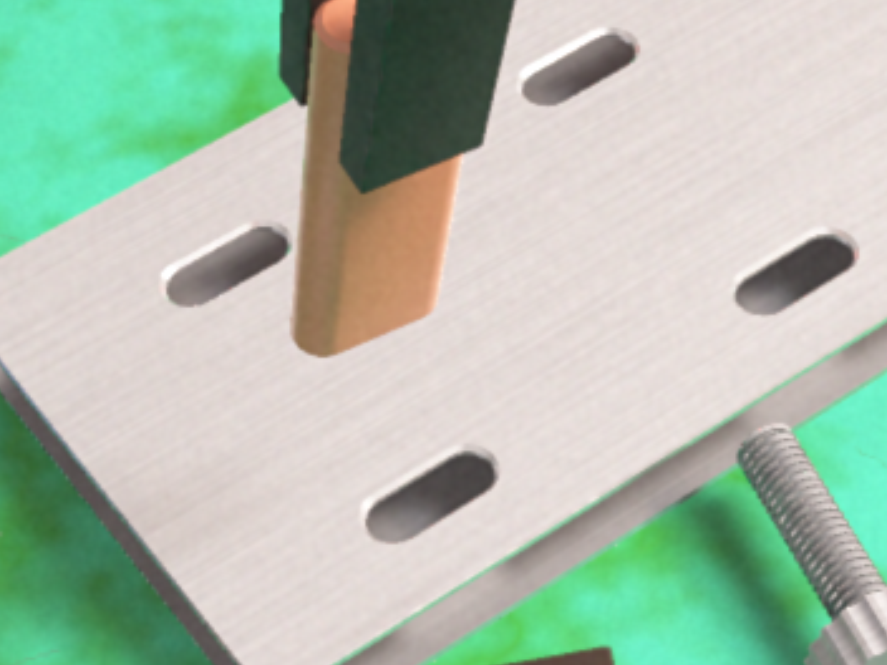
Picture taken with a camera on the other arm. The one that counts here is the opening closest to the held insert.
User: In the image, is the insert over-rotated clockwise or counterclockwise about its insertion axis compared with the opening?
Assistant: clockwise

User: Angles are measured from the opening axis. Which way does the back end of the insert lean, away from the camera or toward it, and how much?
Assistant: Toward the camera, 6 degrees.

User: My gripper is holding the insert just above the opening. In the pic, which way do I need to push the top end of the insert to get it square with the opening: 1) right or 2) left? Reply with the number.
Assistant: 2

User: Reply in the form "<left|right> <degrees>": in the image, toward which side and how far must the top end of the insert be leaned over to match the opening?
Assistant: left 10

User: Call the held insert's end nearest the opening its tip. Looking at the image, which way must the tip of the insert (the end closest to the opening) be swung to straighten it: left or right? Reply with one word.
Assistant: right

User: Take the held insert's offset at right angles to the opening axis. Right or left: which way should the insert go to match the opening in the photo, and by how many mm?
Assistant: Right, 5.5 mm
